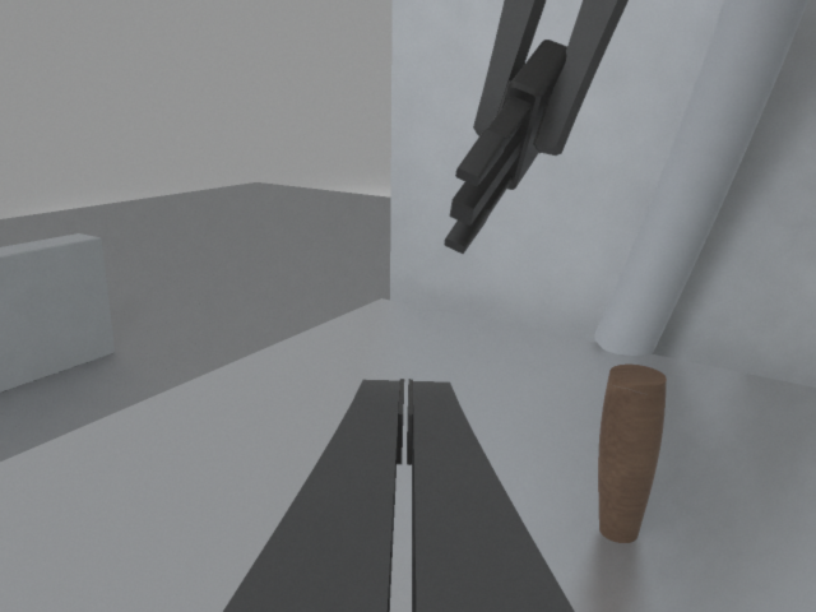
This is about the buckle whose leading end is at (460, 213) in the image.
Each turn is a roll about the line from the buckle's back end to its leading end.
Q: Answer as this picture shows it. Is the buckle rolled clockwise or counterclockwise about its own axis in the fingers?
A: clockwise
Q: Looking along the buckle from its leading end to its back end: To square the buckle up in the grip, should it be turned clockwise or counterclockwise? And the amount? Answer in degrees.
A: counterclockwise, 13°
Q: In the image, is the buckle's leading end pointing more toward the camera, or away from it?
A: toward
